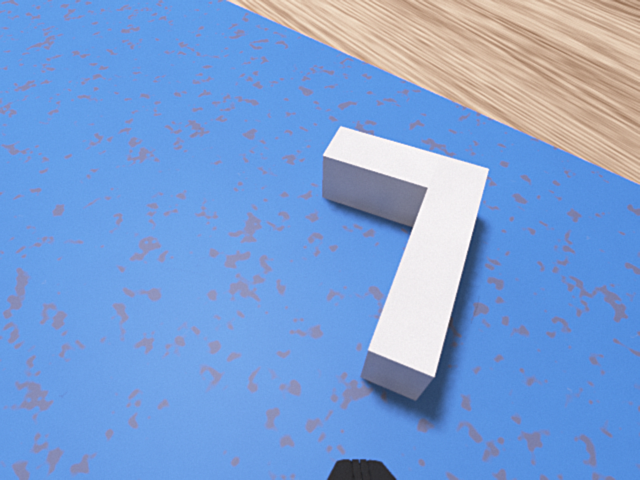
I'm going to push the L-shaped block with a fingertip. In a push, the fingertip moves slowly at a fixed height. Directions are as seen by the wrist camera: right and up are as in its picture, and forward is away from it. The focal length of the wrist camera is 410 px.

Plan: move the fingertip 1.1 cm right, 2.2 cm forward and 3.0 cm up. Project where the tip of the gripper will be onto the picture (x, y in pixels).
(386, 340)

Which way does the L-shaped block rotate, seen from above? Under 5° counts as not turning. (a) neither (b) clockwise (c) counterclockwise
a
